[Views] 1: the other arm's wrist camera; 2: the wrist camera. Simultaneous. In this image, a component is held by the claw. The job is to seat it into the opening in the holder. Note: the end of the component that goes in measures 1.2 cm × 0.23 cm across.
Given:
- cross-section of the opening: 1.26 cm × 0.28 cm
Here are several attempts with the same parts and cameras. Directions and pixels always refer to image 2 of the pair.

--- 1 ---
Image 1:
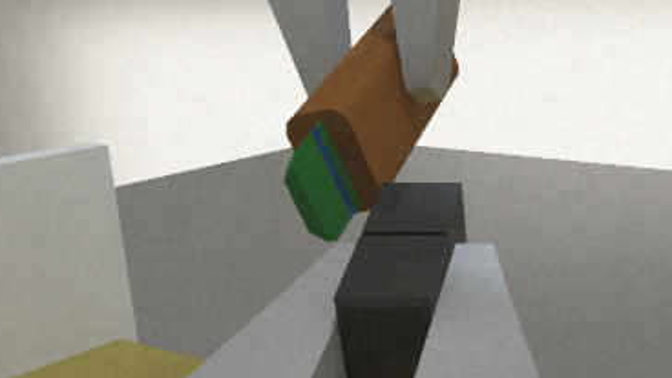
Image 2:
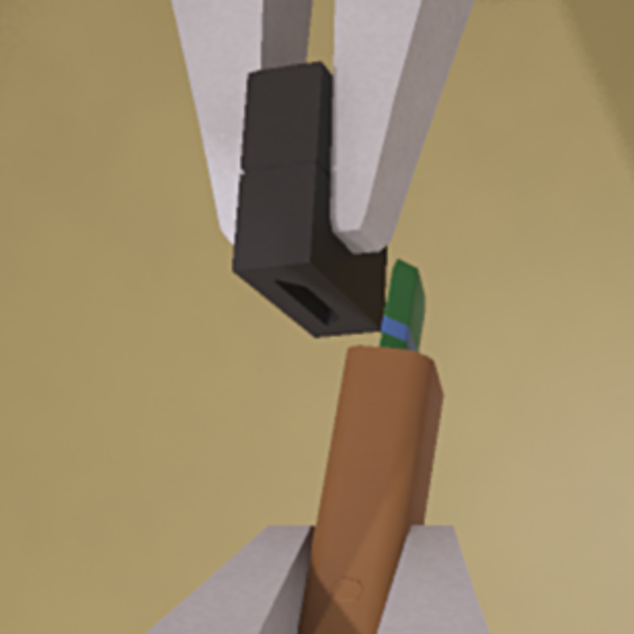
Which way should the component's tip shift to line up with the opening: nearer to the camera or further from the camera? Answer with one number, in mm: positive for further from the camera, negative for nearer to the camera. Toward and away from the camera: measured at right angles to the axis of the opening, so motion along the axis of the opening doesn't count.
11.2

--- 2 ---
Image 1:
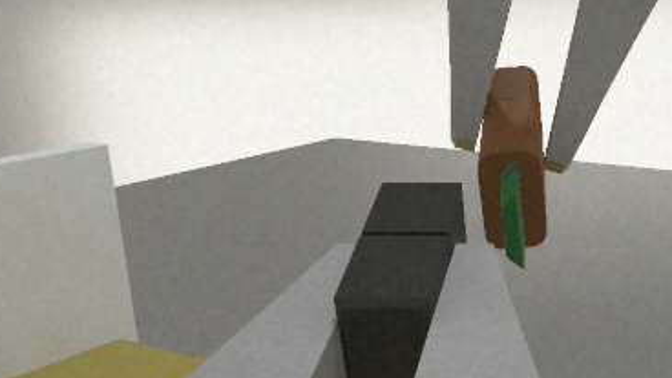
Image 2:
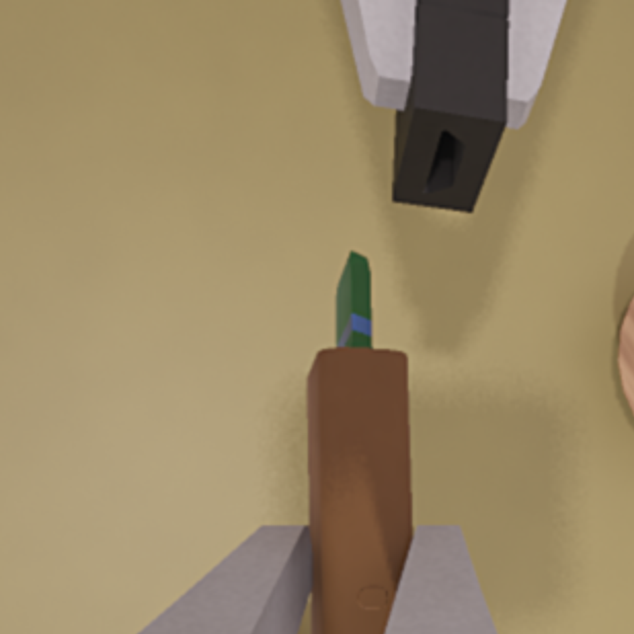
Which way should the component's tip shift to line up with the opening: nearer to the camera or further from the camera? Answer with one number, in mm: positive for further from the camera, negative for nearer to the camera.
-2.7
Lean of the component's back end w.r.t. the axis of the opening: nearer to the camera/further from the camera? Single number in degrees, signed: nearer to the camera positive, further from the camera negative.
-5
